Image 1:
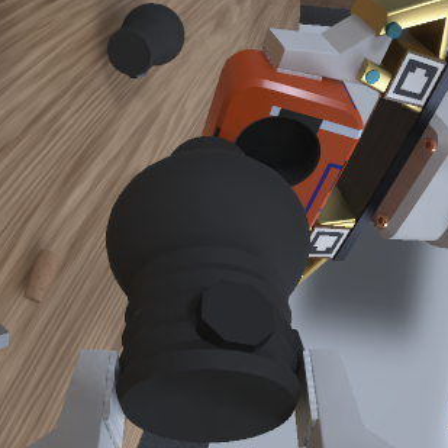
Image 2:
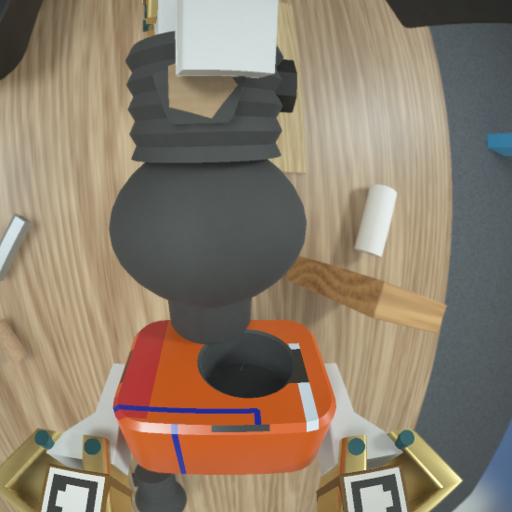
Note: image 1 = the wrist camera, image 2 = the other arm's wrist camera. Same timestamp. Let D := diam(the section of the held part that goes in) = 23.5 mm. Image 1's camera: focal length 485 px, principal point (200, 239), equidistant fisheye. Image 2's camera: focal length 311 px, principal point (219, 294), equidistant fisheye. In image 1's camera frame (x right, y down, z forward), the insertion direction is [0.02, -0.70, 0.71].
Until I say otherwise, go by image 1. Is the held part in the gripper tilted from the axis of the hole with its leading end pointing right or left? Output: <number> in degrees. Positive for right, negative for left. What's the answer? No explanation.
-1
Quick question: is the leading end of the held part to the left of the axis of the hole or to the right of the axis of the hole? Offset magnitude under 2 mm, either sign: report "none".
Left
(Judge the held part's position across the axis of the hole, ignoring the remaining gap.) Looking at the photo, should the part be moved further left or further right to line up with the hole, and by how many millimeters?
Further right, 19.4 mm
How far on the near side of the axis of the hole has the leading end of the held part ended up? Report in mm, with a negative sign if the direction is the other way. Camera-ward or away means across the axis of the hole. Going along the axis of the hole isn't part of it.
-3.0
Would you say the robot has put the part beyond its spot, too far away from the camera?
Yes
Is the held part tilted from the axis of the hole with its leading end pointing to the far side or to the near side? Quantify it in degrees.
0°
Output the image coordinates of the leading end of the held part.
(207, 169)
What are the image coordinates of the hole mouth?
(276, 154)
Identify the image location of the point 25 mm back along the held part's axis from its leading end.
(208, 230)
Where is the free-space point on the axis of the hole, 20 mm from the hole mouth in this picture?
(284, 201)
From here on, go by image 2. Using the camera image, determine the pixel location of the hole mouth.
(247, 359)
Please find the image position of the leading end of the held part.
(210, 319)
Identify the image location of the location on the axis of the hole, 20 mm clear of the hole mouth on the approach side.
(250, 292)
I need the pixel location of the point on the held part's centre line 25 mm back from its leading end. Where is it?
(208, 240)
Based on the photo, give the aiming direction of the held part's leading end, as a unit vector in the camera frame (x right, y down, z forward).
[0.01, 0.84, 0.54]
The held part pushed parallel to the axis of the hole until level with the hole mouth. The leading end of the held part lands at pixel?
(210, 320)
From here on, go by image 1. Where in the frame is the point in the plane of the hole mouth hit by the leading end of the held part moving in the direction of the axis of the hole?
(207, 168)
